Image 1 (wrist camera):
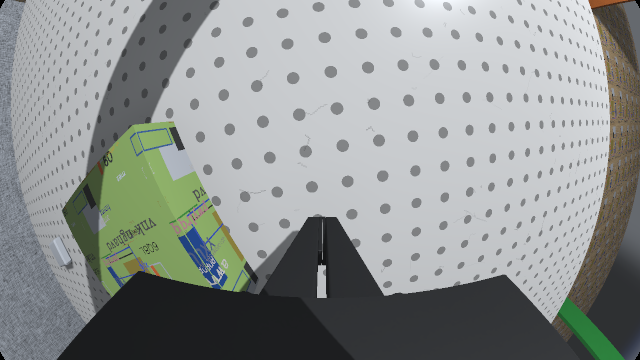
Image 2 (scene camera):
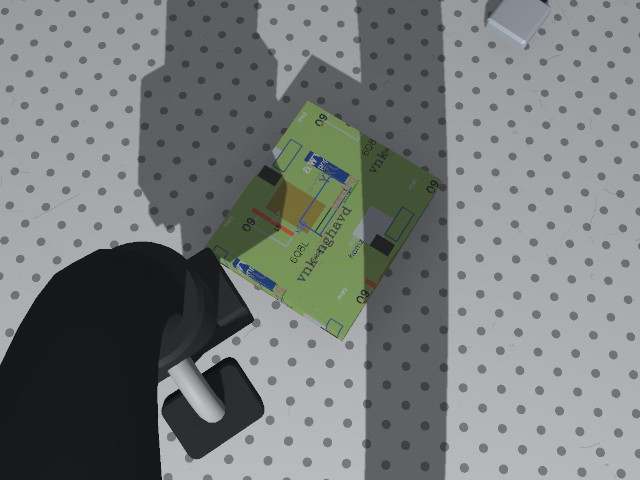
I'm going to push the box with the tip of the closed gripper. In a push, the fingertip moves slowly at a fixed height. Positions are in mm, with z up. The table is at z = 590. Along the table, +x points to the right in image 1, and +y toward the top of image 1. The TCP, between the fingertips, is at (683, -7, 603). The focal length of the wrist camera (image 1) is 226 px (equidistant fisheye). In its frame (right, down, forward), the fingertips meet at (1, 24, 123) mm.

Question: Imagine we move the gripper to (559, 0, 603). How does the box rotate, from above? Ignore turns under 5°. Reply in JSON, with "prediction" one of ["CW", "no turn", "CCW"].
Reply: {"prediction": "CCW"}

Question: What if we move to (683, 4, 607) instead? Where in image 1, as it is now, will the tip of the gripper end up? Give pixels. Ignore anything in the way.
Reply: (322, 207)

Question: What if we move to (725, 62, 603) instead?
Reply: (406, 95)

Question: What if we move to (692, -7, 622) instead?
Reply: (340, 240)
